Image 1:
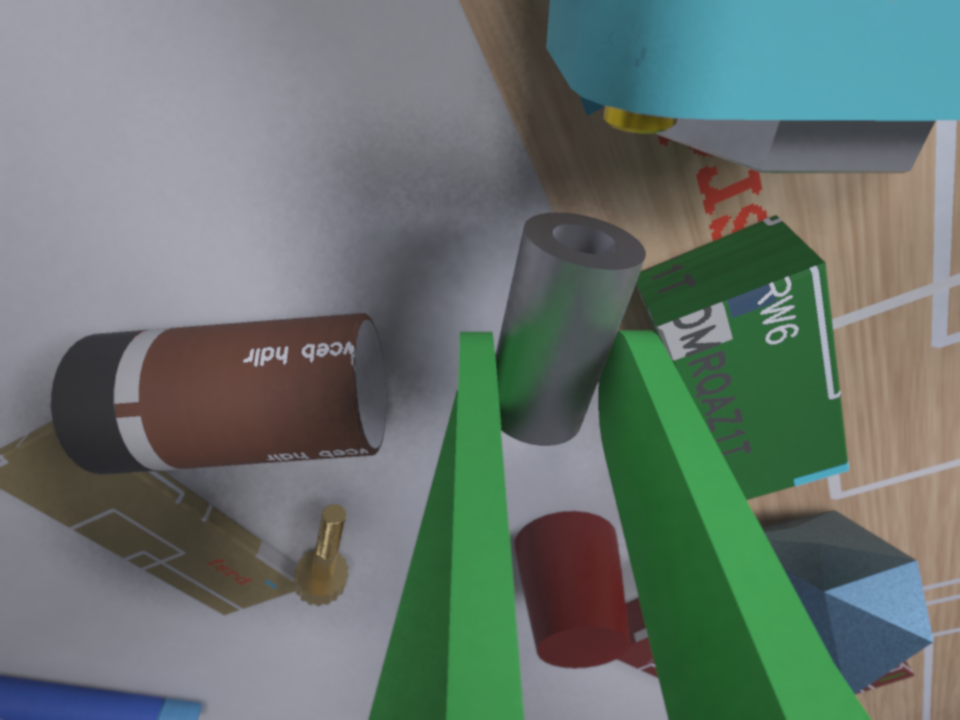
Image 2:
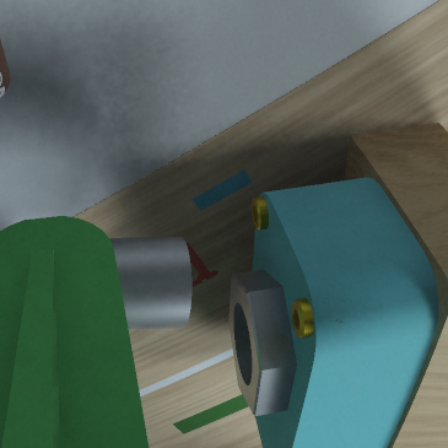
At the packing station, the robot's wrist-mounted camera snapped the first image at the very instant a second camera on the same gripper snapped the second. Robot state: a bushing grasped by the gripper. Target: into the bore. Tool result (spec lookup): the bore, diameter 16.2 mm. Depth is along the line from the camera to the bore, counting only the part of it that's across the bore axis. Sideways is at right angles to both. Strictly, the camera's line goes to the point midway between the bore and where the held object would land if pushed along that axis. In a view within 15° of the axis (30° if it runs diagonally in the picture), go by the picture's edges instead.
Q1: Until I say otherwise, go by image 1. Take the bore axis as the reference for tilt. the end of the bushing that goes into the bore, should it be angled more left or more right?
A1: left

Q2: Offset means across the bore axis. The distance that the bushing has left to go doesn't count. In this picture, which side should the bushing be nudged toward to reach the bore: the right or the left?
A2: It should be nudged toward the right.

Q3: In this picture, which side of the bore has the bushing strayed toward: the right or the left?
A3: It has strayed toward the left.

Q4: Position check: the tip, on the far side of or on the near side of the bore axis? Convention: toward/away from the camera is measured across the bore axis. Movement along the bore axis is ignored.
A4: near side

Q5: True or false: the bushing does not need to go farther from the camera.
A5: False

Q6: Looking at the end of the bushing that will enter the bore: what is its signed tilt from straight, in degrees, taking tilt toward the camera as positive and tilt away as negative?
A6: -4°

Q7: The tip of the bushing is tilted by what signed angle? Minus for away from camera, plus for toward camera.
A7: -4°
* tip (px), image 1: [584, 238]
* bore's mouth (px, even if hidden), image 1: [777, 134]
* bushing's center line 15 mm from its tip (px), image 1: [555, 337]
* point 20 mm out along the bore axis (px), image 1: [725, 288]
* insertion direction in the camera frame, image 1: [0.01, -0.78, -0.63]
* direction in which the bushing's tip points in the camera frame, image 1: [0.16, -0.78, -0.60]
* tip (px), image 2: [181, 282]
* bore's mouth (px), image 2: [242, 344]
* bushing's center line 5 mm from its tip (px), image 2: [151, 283]
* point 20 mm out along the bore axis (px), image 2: [138, 358]
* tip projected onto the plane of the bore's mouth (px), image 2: [250, 272]
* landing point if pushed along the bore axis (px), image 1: [599, 138]
